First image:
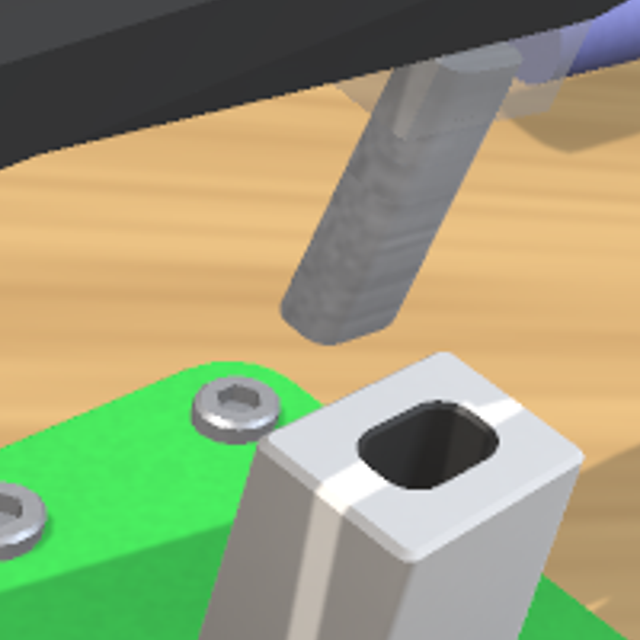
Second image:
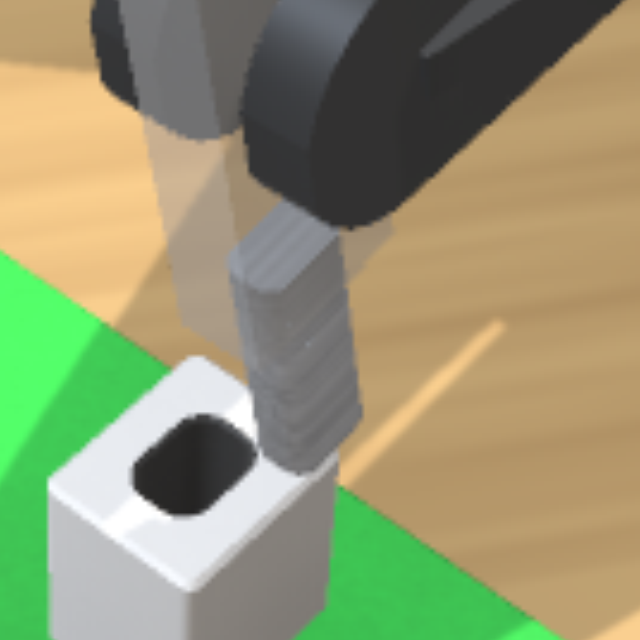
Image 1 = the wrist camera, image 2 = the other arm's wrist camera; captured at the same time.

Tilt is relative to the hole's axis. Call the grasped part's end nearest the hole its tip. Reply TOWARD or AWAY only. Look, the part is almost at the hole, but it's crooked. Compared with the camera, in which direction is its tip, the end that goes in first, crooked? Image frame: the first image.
TOWARD
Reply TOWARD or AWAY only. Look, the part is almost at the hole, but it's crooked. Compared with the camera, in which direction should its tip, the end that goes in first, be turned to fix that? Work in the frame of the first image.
AWAY
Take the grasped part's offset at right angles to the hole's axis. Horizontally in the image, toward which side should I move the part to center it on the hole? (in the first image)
The right.
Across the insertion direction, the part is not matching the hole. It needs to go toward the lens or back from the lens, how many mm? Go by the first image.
Toward the lens, 1.4 mm.
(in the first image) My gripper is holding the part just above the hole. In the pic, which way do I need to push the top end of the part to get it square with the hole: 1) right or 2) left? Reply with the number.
2
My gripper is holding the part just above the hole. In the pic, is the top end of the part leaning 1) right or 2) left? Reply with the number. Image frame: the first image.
1
